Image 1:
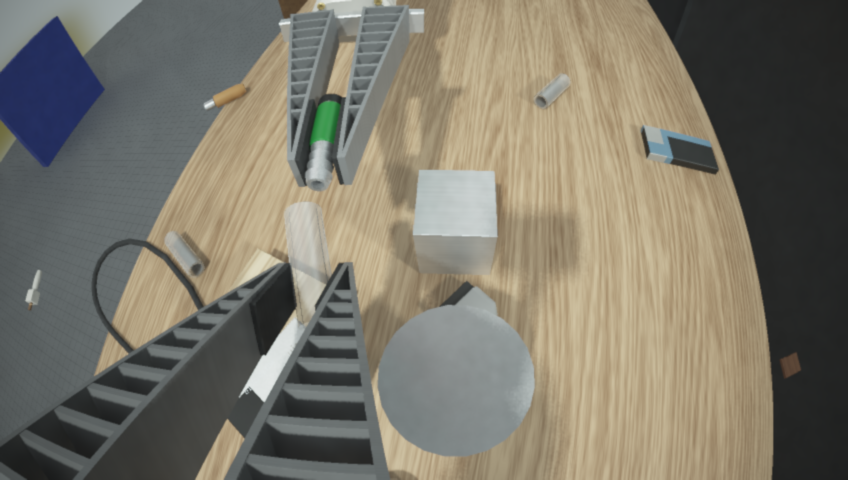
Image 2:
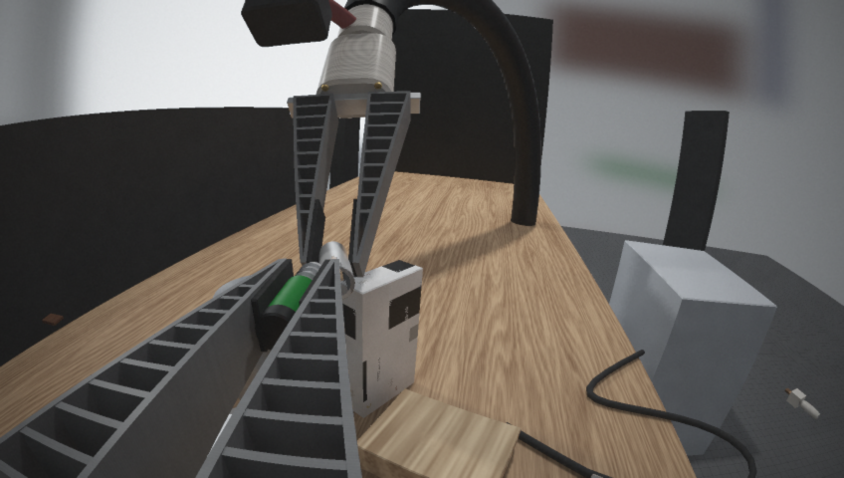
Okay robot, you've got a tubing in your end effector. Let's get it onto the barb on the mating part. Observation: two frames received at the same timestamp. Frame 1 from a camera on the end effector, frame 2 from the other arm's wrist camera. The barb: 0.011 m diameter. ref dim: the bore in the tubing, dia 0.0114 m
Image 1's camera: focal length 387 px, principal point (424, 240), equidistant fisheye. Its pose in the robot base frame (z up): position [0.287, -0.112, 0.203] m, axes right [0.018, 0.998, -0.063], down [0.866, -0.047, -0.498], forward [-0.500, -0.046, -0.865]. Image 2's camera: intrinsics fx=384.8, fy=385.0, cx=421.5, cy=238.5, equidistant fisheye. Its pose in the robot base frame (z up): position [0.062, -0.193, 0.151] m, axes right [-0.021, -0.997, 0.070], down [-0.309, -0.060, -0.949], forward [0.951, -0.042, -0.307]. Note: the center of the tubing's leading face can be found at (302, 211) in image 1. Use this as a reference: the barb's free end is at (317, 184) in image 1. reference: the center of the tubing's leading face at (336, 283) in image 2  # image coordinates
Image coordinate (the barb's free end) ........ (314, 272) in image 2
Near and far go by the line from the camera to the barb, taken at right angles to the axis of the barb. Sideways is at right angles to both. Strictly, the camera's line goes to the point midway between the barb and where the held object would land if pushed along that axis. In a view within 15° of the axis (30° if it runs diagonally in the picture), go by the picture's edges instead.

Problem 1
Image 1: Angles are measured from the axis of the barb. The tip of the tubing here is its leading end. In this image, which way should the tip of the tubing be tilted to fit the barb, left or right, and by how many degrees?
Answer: Right, 14 degrees
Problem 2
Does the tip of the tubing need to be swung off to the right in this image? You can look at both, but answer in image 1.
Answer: Yes.
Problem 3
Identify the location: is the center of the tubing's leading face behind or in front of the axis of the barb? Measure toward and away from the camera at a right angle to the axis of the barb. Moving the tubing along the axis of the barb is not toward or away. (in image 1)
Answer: Behind
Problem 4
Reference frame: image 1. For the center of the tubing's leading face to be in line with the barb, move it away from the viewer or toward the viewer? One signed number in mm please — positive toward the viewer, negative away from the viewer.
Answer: 9.5
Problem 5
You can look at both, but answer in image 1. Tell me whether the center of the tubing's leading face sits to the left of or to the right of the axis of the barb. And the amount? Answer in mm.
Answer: Left, 4.0 mm
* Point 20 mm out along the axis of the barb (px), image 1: (310, 229)
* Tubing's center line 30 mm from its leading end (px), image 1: (312, 282)
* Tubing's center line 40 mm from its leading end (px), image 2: (333, 258)
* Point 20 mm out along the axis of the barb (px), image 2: (325, 255)
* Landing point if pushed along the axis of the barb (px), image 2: (333, 290)
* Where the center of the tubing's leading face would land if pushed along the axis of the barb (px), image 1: (305, 196)
